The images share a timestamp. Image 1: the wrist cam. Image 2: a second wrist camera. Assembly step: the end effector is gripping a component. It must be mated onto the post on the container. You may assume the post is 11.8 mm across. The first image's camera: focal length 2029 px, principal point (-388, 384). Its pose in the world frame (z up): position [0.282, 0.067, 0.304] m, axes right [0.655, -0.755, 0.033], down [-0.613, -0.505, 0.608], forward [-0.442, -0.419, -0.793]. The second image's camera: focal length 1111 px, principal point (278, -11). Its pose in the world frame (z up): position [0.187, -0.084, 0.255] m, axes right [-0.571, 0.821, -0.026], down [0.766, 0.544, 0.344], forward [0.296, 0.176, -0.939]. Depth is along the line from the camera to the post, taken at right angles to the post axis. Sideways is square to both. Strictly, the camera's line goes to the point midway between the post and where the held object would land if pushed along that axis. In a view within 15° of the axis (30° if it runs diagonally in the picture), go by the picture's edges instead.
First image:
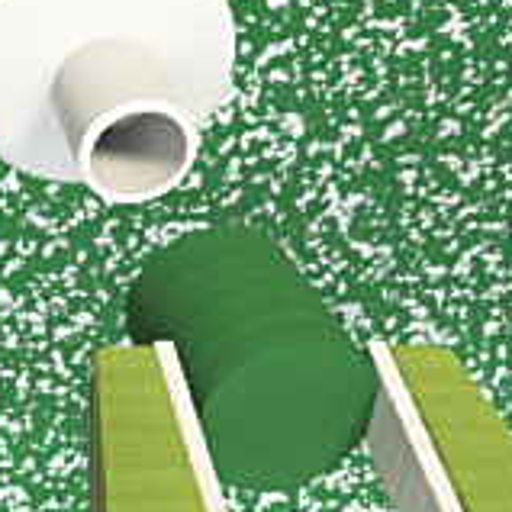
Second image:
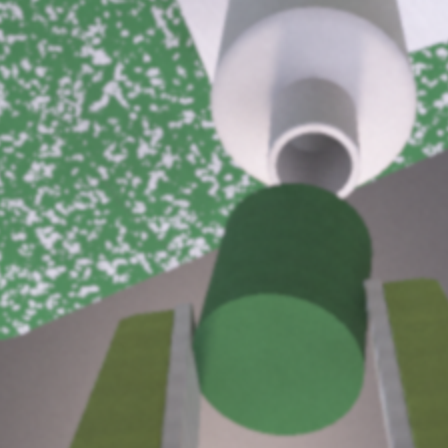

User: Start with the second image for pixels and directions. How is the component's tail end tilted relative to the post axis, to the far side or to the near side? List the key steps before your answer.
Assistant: Leading end at (297, 245)
10 mm back along its center line: (286, 306)
If it were straight, that would be at (296, 303)
The difference has a component of 3.2 px to the far side
At about 8.72 px/mm, that's 3.2 / 8.72 = 0.4 mm
Its tail end leans asin(0.4 / 10) = 2° that way, so its leading end points to the near side
Final answer: Far side
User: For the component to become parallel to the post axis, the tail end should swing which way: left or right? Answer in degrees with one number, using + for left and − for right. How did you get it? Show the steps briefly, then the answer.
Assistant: Leading end at (297, 245)
10 mm back along its center line: (286, 306)
If it were straight, that would be at (296, 303)
The difference has a component of 9.6 px left
At about 10.31 px/mm, that's 9.6 / 10.31 = 0.9 mm
Its tail end leans asin(0.9 / 10) = 5° that way, so its leading end points right
Final answer: -5
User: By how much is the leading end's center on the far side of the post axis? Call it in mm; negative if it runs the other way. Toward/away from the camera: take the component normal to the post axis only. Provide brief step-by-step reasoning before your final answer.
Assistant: The second image: leading end at (297, 245), post at (314, 166)
The first image: leading end at (207, 297), post at (138, 153)
Let g be the gap along the axis, d the offset away from the second image's camera, and s the offset to the right in the second image
s ≈ -1.9 mm
In the second image it looks 8.2 mm out along the axis: 0.49 g + 0.87 d + 0.01 s = 8.2
In the first image it looks 14.5 mm out along the axis: 0.57 g - 0.67 d - 0.47 s = 14.5
Solving: g = 21.0 mm, d = -2.4 mm
Final answer: -2.4
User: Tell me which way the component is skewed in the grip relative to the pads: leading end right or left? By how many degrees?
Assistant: Right, 9 deg
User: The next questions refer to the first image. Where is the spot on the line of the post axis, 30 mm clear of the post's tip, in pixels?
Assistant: (221, 332)
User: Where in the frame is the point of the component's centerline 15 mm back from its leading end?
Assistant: (271, 393)
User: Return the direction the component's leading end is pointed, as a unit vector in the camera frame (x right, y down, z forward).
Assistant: [-0.13, -0.58, 0.80]
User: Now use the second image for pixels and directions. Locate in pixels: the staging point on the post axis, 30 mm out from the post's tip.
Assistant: (315, 316)
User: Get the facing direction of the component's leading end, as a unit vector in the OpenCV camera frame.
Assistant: [0.12, -0.38, 0.92]
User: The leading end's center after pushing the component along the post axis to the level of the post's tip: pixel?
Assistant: (299, 149)
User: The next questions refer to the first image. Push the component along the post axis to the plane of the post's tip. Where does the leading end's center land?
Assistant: (150, 174)
